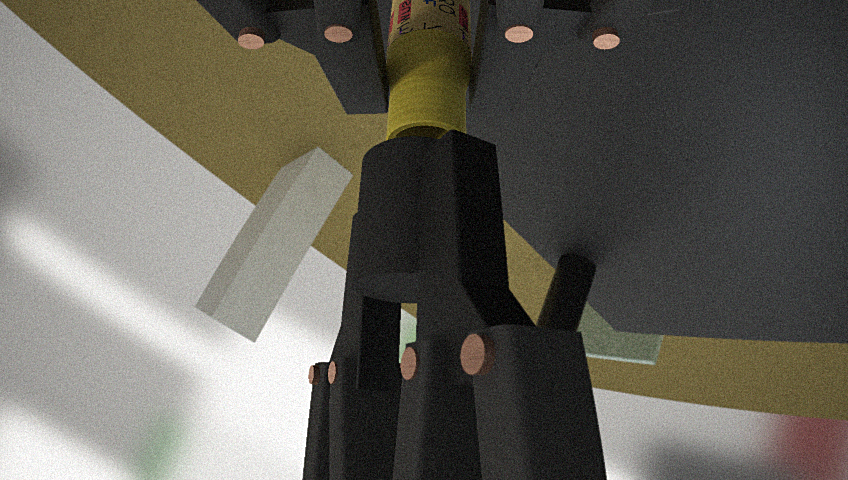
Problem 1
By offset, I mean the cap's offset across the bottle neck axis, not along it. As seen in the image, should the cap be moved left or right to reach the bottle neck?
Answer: Right
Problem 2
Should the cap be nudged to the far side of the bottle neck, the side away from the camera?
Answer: No
